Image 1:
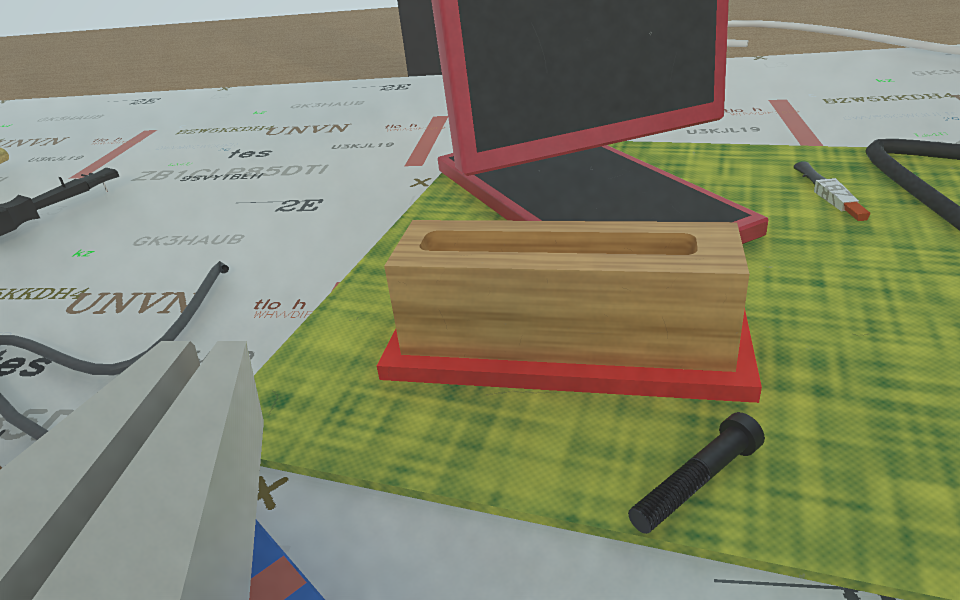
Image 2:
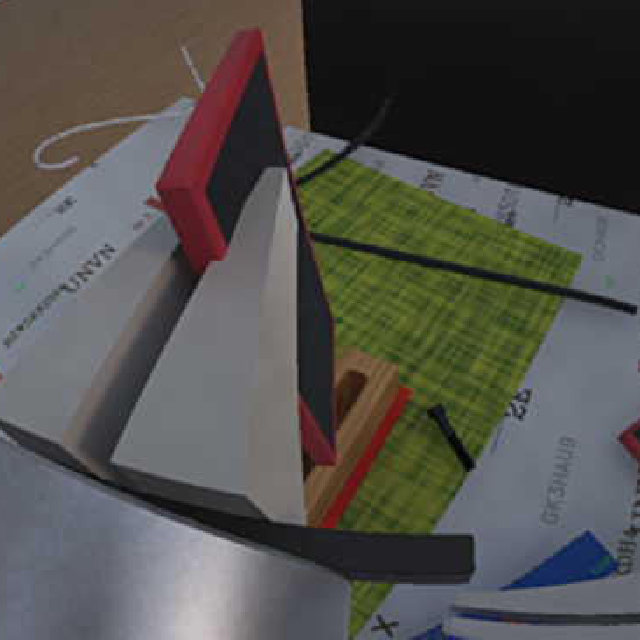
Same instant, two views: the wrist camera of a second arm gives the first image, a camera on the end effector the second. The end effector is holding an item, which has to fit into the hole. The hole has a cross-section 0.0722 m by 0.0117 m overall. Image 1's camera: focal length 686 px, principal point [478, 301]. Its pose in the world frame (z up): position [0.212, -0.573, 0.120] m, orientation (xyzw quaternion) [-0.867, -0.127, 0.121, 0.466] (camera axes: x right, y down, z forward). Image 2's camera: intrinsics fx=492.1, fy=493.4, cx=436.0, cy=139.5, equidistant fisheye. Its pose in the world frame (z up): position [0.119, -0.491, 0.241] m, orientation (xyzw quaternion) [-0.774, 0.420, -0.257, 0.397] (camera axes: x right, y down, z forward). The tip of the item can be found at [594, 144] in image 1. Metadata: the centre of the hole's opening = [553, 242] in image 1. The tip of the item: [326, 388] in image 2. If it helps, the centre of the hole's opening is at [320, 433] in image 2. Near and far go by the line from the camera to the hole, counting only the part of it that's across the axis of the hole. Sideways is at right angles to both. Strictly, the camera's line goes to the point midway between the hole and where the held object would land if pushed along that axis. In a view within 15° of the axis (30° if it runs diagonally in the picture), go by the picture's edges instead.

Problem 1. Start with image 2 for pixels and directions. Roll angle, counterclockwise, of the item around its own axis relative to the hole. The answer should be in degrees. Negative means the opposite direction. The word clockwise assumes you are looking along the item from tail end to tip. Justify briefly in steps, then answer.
Across its tip, its midline runs from [319, 388] to [333, 388]
Matched to the hole, that would run from [320, 385] to [332, 391]
So it's rolled about 31° counterclockwise
So: 31
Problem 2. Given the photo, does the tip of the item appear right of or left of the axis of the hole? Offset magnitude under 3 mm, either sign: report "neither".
Right
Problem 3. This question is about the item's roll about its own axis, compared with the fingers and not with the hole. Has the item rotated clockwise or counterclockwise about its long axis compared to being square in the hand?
Counterclockwise
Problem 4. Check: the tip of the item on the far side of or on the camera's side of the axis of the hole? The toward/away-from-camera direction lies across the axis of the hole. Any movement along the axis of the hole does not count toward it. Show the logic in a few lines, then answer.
Image 2: tip at [326, 388], hole at [320, 433]
Image 1: tip at [594, 144], hole at [553, 242]
Let g be the gap along the axis, d the offset away from image 2's camera, and s the offset to the right in image 2
s ≈ 7.7 mm
In image 2 it looks 16.8 mm out along the axis: 0.4 g + 0.92 d - 0.04 s = 16.8
In image 1 it looks 22.7 mm out along the axis: 0.88 g + 0.29 d - 0.37 s = 22.7
Solving: g = 26.7 mm, d = 7.0 mm
So: Far side
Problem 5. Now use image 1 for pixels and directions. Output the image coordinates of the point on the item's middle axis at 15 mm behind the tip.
[591, 79]
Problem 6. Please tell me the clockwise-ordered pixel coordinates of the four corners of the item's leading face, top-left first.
[459, 170], [706, 116], [720, 120], [466, 176]
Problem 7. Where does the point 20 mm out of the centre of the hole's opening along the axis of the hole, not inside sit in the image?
[551, 170]
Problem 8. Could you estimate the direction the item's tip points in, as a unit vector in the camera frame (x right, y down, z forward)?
[0.12, 0.88, 0.46]
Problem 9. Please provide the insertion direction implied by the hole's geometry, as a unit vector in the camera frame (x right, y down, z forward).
[0.09, 0.84, 0.54]
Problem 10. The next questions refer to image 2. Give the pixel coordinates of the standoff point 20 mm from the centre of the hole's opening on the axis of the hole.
[314, 414]
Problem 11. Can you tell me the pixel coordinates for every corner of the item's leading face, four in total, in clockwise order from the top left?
[320, 322], [333, 321], [334, 464], [320, 465]
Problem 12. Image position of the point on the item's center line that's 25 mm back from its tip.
[312, 357]
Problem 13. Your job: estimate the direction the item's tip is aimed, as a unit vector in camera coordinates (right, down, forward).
[0.03, 0.82, 0.57]
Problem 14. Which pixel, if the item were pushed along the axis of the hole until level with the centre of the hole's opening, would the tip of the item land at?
[333, 415]
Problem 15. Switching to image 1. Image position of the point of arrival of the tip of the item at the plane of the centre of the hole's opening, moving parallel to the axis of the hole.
[594, 243]
